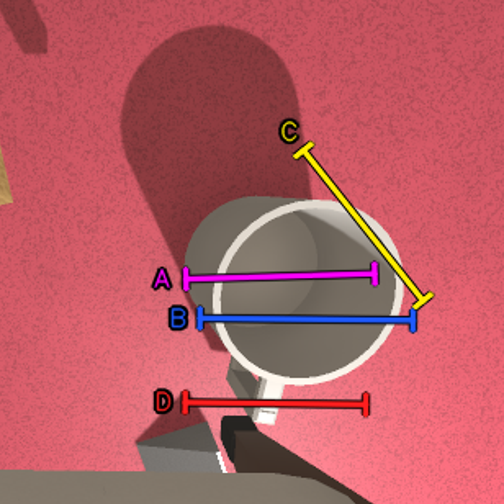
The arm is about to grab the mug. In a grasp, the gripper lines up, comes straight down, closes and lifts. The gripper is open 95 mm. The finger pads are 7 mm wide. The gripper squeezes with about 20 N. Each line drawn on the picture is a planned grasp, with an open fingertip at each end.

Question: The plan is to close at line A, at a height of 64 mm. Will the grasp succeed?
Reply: Yes.
